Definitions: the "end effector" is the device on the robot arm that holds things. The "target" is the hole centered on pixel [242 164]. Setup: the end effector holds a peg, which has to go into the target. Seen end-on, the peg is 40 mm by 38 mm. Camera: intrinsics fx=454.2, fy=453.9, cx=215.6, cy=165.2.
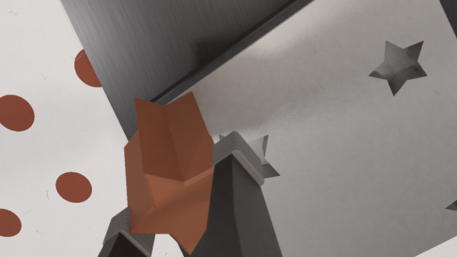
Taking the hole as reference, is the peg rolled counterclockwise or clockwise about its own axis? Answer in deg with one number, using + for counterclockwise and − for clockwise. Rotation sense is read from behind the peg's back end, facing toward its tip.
3
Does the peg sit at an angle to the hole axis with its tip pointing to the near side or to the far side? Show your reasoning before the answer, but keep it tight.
Tip at (166, 128)
50 mm back along its center line: (182, 192)
If it were straight, that would be at (153, 184)
The difference has a component of 8.9 px to the far side
At about 2.43 px/mm, that's 8.9 / 2.43 = 3.7 mm
Its back end leans asin(3.7 / 50) = 4° that way, so its tip points to the near side
=> near side
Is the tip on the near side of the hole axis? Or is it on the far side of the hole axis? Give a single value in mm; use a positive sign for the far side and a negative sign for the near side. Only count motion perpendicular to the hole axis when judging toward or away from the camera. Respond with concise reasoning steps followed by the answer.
Tip at (166, 128), hole at (242, 164)
Gap along the axis ≈ 22.9 mm
Pushed straight in, it lands at (171, 109)
Its miss has a component of 52.1 px to the near side
Scale that way ≈ 1.79 px/mm
Offset = 52.1 / 1.79 = 29.1 mm
=> -29.1
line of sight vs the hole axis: 28°
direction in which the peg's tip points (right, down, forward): [-0.20, -0.53, 0.83]
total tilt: 12°
